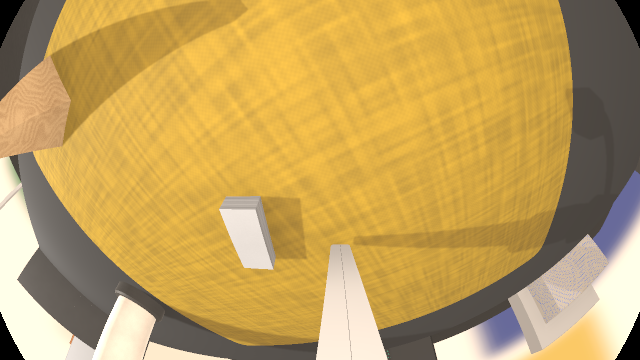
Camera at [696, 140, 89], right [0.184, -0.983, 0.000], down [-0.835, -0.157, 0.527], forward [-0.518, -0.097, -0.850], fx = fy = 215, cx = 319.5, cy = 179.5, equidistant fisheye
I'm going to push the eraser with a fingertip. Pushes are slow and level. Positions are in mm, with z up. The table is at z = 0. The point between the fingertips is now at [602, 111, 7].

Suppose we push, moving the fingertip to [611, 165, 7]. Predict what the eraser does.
It slides, and turns counterclockwise by about 30° (seen from above).
